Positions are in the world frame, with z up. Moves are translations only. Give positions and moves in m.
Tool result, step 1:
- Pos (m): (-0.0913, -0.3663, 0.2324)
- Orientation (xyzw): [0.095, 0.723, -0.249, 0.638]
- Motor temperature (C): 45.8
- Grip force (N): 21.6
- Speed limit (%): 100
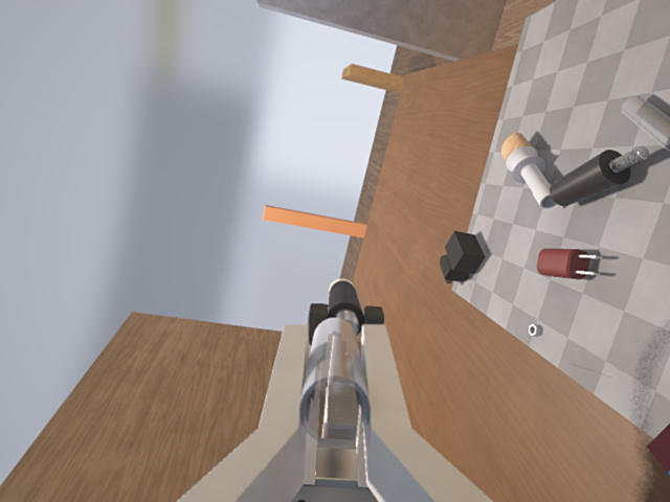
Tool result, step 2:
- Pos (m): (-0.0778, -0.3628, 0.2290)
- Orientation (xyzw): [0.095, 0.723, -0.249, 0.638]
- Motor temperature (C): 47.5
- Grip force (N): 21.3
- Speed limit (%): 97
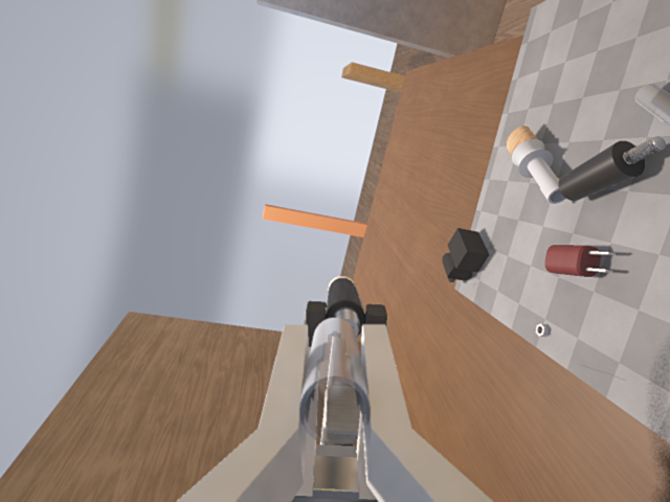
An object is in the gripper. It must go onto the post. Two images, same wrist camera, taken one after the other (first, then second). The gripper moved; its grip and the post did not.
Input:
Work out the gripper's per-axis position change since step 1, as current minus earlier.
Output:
(0.0135, 0.0035, -0.0034)
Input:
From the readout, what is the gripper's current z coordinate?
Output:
0.2290
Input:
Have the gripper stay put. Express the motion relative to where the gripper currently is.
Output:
(0.0000, 0.0000, 0.0000)
